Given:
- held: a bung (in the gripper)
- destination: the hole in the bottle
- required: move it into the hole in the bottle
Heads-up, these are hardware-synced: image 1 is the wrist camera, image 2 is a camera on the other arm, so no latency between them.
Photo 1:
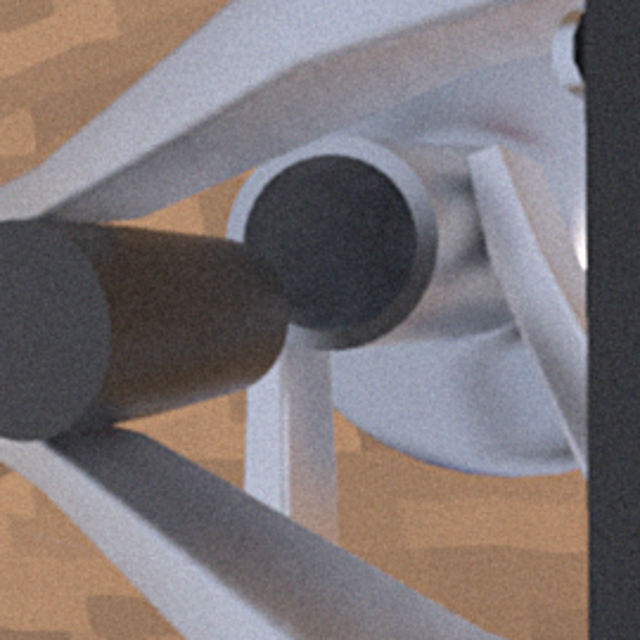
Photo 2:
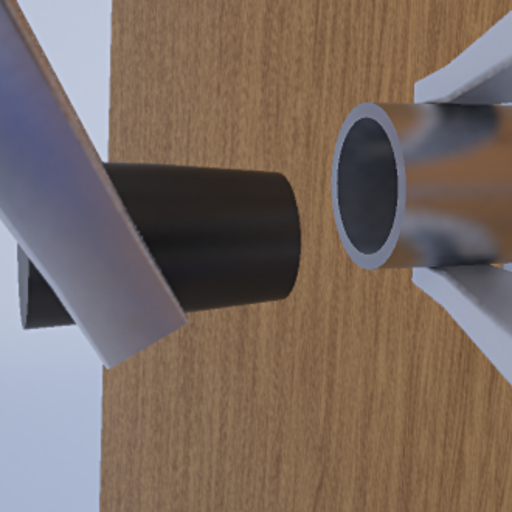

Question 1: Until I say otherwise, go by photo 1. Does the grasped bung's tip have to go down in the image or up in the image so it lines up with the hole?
Up
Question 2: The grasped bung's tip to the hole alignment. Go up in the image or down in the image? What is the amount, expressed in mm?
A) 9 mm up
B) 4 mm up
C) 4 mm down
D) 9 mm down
A
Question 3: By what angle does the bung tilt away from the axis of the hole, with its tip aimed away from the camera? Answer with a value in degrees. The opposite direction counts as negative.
0
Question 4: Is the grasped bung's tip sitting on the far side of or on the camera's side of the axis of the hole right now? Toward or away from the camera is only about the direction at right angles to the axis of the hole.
Far side
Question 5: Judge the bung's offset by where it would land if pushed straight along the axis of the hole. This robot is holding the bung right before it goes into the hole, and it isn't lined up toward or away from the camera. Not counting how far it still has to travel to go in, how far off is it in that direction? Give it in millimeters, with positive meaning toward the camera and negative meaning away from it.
-6 mm
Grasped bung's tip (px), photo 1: (213, 316)
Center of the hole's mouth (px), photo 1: (325, 243)
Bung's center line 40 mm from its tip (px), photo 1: (24, 330)
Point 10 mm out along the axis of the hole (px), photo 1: (288, 244)
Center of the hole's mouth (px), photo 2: (365, 185)
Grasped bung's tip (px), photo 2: (277, 235)
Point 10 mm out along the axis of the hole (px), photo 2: (314, 186)
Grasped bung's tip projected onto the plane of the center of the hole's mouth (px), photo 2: (384, 232)
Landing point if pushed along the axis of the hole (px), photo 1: (289, 310)
